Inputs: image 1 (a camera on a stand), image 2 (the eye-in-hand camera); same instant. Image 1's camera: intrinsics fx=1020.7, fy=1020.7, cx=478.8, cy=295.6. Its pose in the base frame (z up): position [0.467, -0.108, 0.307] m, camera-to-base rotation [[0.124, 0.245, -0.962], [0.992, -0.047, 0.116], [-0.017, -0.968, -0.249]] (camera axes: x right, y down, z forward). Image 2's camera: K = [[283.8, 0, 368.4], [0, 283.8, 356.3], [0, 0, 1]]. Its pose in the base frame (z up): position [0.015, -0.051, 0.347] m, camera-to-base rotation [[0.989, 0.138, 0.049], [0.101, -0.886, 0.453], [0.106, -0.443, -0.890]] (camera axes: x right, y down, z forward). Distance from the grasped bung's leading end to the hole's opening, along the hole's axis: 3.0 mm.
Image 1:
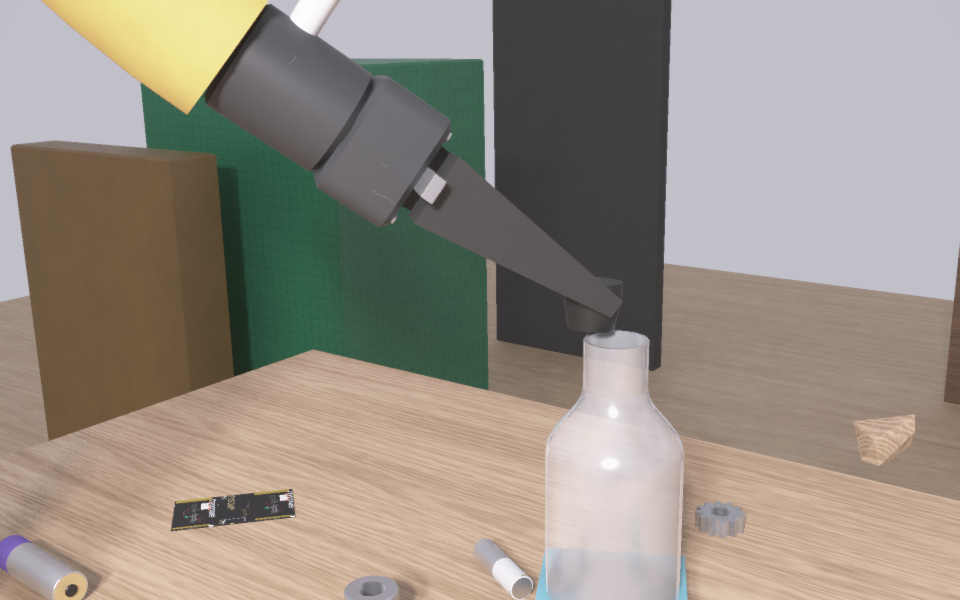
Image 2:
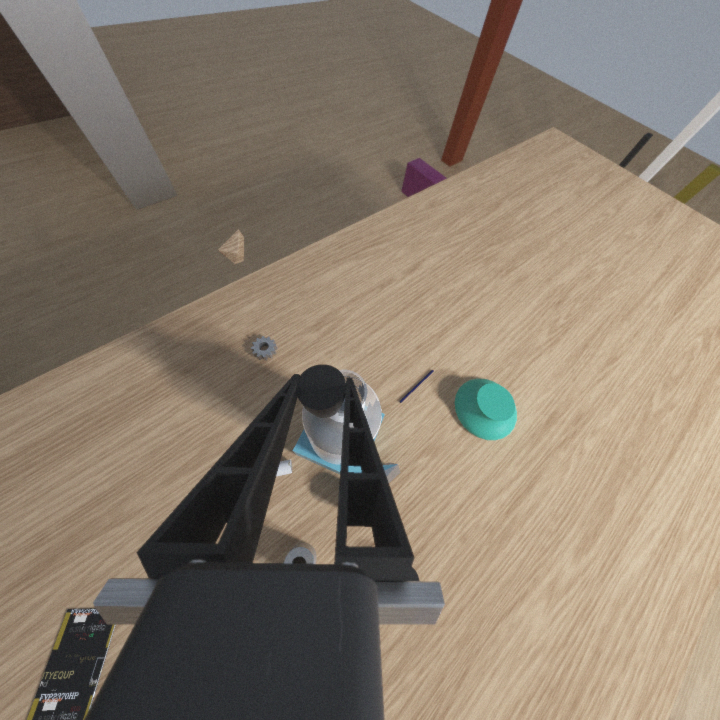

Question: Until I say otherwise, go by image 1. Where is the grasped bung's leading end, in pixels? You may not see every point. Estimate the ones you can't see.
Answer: [590, 328]

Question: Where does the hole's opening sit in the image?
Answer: [616, 339]

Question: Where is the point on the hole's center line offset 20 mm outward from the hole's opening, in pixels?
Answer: [617, 299]

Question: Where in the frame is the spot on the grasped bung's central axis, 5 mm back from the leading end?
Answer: [591, 318]

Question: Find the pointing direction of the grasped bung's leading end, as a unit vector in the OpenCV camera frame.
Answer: [-0.04, 0.99, 0.16]

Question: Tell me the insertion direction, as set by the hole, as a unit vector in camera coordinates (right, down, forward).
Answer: [0.02, 0.97, 0.25]

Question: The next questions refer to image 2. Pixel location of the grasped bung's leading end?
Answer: [325, 401]

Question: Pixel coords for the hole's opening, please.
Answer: [344, 390]

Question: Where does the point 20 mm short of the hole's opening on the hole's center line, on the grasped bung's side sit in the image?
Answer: [345, 379]

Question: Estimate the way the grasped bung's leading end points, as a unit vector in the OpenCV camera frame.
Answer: [-0.03, 0.51, 0.86]

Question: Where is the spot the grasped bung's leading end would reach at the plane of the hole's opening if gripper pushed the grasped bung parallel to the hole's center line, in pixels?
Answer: [325, 402]

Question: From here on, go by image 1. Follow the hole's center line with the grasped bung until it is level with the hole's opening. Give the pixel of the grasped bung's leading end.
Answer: [590, 334]

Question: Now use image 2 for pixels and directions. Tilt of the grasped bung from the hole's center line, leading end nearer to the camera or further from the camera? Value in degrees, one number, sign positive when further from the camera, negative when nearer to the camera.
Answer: -4

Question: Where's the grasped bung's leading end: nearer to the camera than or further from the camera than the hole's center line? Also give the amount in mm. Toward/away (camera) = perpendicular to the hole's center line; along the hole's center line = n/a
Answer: Nearer, 7.9 mm

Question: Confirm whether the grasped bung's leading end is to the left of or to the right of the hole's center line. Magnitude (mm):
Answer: Left, 12.7 mm

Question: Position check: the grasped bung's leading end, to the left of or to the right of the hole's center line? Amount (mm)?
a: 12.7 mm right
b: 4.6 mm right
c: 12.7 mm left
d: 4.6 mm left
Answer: c

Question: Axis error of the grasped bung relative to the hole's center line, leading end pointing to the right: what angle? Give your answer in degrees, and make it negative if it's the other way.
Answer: +4

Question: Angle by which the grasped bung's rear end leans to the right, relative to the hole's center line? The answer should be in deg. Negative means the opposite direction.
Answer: -4
